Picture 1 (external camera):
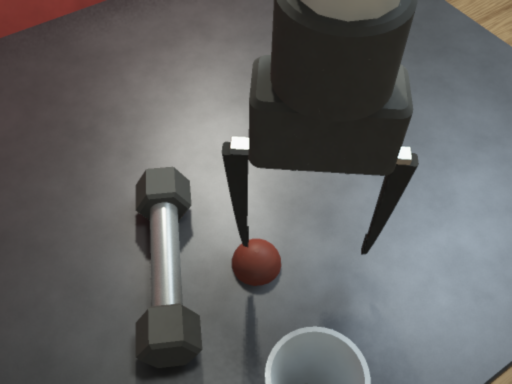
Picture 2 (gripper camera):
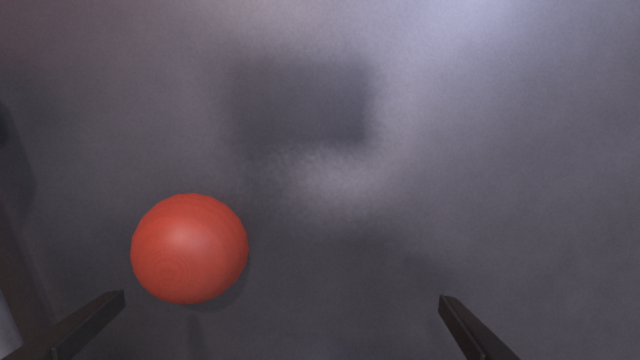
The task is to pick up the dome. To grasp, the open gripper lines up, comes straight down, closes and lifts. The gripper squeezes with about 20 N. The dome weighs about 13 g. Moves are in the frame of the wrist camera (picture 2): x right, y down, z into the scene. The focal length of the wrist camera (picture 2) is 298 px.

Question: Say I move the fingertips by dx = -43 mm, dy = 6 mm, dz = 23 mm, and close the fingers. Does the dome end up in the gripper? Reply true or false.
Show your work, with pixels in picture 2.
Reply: Open fingertips: (51, 288) and (299, 292)
Their height above the table: 11 mm
Way in: clear.
The fingers overlap it by 8 mm from their tips.
They meet a corner or a slope.
That's too steep for friction to hold.
Answer: false
